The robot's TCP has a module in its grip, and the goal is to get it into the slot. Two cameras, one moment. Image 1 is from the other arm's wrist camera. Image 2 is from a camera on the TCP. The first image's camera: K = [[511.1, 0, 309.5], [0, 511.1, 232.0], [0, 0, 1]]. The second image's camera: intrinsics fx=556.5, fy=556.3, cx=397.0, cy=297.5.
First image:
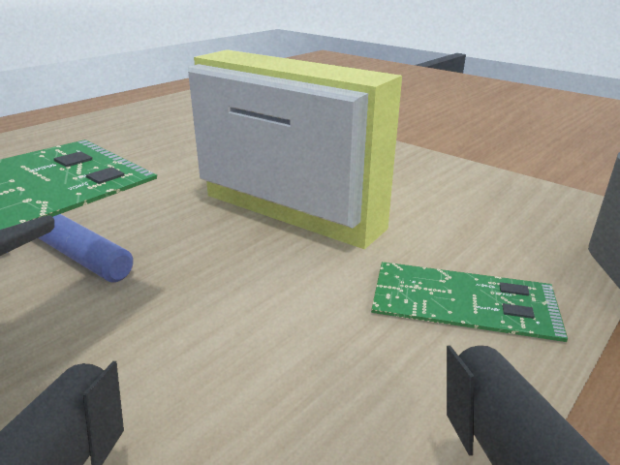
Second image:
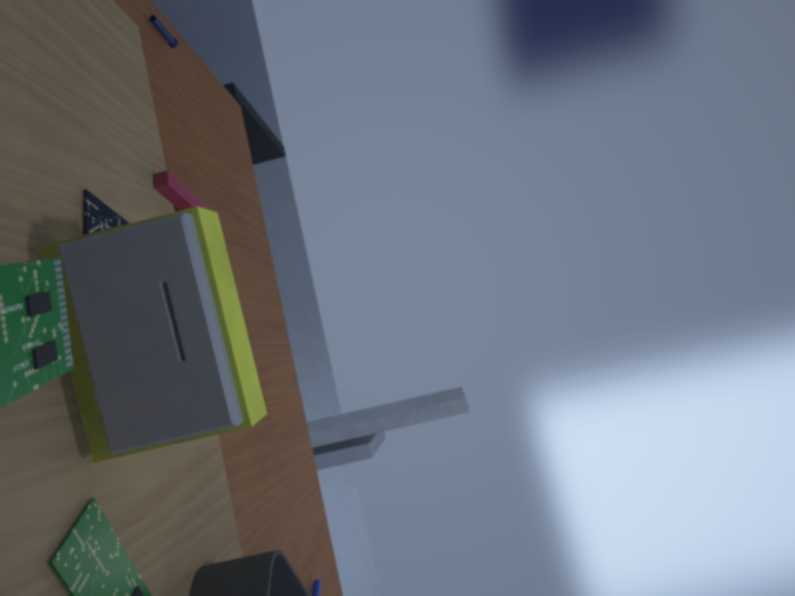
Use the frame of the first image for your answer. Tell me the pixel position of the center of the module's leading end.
x=120, y=158
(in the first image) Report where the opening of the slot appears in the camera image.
x=258, y=116
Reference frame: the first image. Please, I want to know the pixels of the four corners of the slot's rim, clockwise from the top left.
x=229, y=107, x=289, y=120, x=289, y=125, x=229, y=111
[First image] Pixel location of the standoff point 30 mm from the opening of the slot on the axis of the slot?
x=209, y=134
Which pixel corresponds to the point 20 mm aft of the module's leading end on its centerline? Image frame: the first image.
x=73, y=172
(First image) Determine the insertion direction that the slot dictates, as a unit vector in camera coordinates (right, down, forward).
[0.57, -0.41, 0.72]
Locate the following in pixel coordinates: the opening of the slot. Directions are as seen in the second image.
x=173, y=321
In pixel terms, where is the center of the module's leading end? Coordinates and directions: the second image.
x=64, y=313
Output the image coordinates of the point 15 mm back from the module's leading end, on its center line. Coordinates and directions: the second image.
x=36, y=323
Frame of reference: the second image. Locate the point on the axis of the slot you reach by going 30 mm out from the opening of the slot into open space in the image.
x=135, y=327
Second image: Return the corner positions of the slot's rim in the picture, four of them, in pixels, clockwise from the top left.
x=160, y=282, x=165, y=281, x=185, y=360, x=180, y=361
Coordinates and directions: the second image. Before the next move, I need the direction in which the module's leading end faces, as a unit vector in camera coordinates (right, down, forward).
[-0.09, -0.14, 0.99]
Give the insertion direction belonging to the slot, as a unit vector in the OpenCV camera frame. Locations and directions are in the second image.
[0.05, -0.03, 1.00]
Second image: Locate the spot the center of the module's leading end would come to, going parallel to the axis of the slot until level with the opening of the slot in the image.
x=168, y=303
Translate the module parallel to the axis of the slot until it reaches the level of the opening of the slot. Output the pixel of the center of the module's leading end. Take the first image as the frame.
x=245, y=113
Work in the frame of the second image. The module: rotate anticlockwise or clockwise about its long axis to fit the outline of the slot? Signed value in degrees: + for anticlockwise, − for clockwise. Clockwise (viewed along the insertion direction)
12
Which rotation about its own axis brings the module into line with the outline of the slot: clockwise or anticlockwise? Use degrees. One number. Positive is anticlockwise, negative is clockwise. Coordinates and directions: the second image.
12
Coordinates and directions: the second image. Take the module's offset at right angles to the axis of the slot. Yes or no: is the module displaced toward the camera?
No
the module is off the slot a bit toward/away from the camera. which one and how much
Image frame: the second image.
away, 0.8 mm
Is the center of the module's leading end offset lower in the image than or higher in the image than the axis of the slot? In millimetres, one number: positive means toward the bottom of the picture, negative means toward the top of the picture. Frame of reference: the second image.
-7.4
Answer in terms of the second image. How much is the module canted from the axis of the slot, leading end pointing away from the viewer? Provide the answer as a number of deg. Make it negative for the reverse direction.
7
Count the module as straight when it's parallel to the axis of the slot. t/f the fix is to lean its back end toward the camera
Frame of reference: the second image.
false
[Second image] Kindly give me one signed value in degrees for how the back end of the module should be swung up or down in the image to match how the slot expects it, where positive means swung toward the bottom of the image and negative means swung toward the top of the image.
-7°
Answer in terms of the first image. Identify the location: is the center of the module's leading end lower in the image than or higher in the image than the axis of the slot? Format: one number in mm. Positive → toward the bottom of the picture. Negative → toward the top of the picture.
-3.0
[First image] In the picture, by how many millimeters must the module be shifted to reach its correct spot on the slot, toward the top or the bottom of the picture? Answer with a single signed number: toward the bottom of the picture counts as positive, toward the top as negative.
+3.0 mm
